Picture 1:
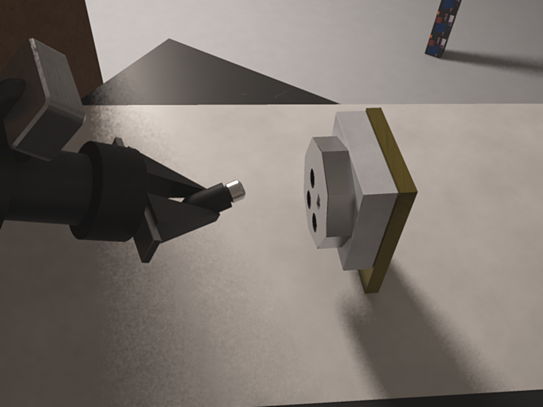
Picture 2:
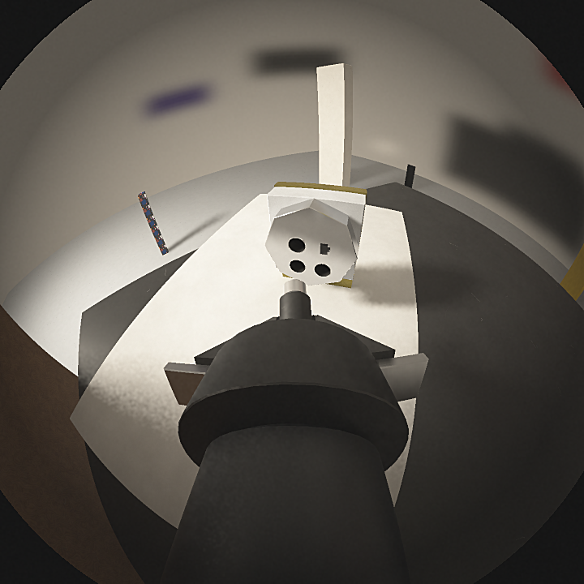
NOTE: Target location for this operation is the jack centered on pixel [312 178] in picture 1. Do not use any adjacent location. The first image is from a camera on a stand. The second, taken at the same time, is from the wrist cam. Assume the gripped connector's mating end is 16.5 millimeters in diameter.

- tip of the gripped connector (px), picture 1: (242, 188)
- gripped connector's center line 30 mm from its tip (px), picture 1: (208, 202)
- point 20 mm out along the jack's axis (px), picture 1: (289, 179)
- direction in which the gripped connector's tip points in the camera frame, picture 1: [0.90, -0.39, 0.18]
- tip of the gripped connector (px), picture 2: (294, 283)
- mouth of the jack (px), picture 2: (296, 245)
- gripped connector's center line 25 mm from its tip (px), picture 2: (295, 314)
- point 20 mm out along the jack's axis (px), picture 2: (290, 257)
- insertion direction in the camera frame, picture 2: [0.30, -0.69, 0.65]
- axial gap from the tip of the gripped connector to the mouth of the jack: 6.1 cm
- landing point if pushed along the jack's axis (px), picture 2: (312, 239)
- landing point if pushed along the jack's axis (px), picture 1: (317, 183)
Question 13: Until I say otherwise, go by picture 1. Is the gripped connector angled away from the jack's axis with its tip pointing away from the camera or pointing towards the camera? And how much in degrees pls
away, 4°
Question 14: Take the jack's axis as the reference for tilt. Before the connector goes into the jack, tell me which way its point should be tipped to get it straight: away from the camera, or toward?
Toward
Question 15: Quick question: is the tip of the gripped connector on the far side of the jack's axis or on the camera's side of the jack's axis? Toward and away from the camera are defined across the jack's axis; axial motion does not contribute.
camera's side
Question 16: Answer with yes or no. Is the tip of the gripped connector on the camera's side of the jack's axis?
yes
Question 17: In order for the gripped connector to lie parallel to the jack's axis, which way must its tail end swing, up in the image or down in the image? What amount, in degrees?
up, 20°
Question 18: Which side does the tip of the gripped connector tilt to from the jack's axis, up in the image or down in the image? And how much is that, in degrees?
up, 20°
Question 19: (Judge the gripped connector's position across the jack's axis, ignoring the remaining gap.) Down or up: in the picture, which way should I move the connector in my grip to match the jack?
up
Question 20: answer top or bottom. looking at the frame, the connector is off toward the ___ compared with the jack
bottom
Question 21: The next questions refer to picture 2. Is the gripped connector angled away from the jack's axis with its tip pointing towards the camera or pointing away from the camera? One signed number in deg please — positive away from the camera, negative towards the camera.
-4
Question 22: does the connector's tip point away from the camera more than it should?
no
